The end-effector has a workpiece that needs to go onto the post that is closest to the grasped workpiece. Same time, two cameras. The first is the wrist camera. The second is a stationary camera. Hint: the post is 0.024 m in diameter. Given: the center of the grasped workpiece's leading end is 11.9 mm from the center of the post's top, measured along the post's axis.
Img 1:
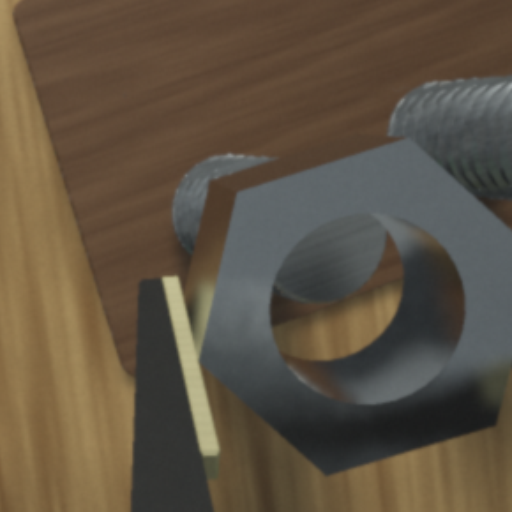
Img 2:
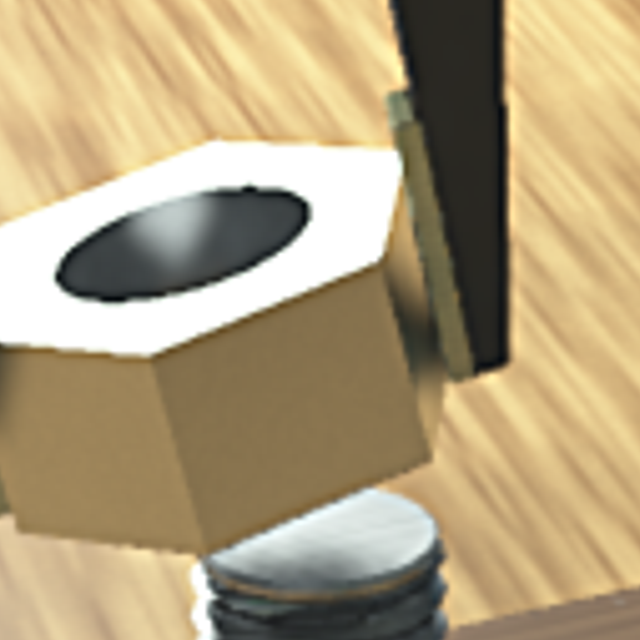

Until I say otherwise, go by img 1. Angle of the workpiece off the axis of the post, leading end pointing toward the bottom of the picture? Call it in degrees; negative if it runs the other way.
-4
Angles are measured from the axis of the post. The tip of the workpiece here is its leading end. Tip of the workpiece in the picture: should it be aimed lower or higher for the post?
lower
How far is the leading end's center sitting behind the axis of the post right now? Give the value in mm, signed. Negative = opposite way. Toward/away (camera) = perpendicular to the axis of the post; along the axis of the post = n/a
-5.5
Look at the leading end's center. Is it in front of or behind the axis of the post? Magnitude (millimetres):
in front, 5.5 mm
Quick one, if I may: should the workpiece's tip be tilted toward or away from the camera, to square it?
Toward
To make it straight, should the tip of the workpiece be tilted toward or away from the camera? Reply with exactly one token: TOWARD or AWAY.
TOWARD
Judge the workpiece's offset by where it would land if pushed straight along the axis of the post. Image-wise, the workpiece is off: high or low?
Low
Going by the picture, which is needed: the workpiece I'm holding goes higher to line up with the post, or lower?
higher
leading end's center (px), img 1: (319, 279)
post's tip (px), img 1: (324, 235)
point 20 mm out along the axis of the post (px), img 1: (396, 252)
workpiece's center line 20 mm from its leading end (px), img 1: (366, 308)
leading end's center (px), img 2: (239, 442)
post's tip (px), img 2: (318, 533)
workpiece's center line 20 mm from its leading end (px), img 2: (183, 247)
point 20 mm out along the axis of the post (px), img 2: (311, 334)
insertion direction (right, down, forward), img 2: [0.03, 0.93, 0.35]
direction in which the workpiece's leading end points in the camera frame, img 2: [0.24, 0.90, 0.38]
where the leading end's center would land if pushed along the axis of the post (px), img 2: (245, 561)
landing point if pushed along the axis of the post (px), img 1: (282, 267)
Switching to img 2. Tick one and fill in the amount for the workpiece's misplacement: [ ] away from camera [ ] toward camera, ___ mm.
Toward camera, 5.5 mm
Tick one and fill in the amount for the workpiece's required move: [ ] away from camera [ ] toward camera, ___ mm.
Away from camera, 5.5 mm
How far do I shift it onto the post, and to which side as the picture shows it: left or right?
6.9 mm to the right
